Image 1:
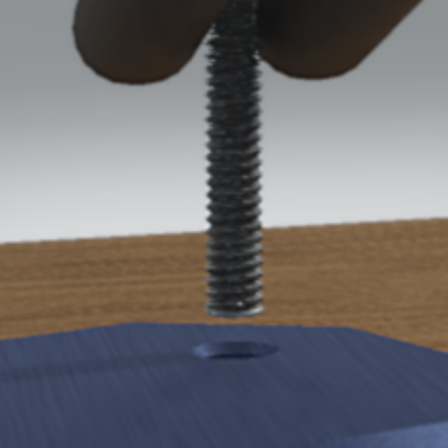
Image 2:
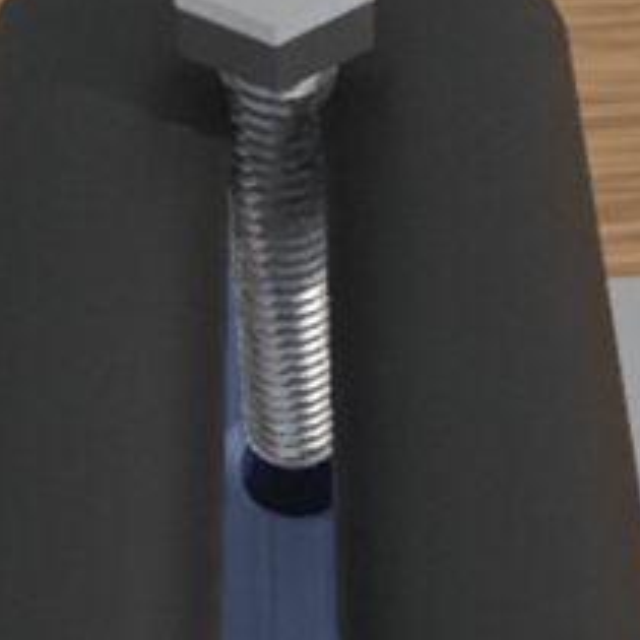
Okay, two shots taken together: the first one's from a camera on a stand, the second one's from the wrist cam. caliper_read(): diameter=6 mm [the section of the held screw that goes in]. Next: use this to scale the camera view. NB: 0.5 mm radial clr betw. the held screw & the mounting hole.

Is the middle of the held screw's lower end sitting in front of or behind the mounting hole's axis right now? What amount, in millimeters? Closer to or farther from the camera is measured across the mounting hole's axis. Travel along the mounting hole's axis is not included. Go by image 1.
0 mm

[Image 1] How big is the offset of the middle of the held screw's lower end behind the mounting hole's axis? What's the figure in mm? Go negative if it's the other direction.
0

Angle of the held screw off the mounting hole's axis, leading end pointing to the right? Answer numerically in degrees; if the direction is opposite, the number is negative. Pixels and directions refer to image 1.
0
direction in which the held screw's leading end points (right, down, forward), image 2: [0.03, 0.67, 0.74]
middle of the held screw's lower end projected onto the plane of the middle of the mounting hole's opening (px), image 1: (234, 351)
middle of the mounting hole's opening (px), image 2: (296, 458)
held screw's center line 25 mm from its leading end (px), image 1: (233, 61)
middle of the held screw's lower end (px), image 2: (294, 427)
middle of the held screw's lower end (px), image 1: (234, 312)
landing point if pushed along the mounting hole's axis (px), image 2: (296, 464)
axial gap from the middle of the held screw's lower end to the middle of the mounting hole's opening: 4 mm
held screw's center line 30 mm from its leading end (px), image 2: (279, 101)
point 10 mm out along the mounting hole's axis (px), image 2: (292, 362)
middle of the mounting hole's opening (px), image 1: (234, 350)
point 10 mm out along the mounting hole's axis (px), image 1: (233, 252)

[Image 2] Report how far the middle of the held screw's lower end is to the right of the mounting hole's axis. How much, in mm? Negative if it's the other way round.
0
